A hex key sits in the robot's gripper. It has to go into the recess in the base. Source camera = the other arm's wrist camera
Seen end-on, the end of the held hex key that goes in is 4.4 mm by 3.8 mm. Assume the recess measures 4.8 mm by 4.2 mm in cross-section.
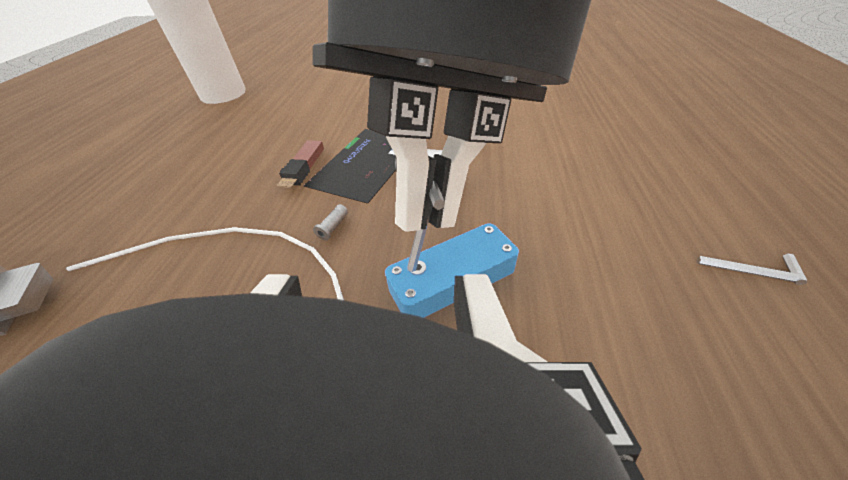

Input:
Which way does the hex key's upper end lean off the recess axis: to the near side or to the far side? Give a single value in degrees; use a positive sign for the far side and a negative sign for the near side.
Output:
12
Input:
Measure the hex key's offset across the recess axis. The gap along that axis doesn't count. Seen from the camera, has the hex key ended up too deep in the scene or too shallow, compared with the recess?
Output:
Too shallow
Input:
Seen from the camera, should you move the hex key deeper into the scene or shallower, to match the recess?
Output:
Deeper
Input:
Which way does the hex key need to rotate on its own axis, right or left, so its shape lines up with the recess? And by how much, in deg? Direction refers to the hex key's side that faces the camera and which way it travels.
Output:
Can't tell exactly from this view: somewhere between 13 degrees right and 46 degrees right. I'd look again from closer, or from another side.
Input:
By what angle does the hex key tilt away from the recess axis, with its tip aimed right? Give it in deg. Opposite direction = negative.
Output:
-17
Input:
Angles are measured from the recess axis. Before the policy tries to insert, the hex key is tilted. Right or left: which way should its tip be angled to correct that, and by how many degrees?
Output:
Right, 17 degrees
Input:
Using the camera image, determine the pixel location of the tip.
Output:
(411, 269)
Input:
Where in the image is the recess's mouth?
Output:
(417, 267)
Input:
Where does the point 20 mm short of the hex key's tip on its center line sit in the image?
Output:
(420, 233)
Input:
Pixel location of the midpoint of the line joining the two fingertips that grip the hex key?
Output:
(425, 224)
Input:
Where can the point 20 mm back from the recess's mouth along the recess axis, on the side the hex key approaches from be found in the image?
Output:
(414, 238)
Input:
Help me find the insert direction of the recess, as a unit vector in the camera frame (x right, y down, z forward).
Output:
[0.06, 0.68, 0.73]
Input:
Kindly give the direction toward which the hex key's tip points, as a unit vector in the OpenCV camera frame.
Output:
[-0.22, 0.82, 0.53]
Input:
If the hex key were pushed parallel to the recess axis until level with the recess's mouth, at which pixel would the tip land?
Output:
(412, 275)
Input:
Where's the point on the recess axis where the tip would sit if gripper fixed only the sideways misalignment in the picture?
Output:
(416, 261)
